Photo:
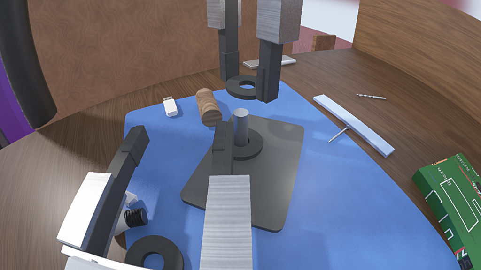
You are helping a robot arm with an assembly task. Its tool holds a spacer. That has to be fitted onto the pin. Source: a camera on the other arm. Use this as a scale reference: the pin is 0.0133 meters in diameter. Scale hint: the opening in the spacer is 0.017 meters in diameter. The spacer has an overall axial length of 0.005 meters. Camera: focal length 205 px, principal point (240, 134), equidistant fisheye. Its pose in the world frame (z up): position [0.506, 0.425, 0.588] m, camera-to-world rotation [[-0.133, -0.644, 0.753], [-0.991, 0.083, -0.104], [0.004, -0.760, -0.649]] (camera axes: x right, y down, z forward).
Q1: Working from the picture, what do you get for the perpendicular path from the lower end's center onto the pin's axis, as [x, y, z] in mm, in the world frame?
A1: [-39.4, 11.4, 0.0]
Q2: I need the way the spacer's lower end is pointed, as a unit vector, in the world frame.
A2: [0.05, 0.03, -1.00]
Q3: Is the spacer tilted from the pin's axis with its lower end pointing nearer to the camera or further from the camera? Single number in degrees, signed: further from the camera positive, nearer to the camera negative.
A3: 2.6
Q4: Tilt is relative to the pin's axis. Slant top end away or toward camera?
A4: away
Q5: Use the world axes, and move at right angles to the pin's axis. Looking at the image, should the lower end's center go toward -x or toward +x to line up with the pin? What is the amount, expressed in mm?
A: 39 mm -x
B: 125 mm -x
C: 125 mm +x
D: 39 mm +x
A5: A
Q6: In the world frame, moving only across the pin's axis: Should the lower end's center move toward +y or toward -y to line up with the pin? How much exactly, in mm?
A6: +y, 11 mm
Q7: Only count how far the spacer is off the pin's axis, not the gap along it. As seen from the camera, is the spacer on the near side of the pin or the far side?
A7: far
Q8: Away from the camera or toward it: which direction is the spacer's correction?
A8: Toward the camera.
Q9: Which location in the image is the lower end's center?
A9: (246, 88)
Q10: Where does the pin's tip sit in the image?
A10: (240, 112)
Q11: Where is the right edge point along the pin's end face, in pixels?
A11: (248, 112)
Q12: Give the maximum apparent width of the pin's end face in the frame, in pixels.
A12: 16 px
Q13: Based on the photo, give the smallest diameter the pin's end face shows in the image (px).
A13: 9 px
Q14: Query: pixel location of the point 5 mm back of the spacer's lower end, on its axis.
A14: (247, 84)
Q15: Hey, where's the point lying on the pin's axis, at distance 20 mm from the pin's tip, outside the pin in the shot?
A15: (241, 91)
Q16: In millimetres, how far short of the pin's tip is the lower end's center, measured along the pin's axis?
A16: 1 mm
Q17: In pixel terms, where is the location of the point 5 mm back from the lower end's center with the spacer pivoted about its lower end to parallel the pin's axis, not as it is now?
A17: (247, 84)
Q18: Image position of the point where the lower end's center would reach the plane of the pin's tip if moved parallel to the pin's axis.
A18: (246, 89)
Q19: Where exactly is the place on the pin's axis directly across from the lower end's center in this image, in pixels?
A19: (240, 110)
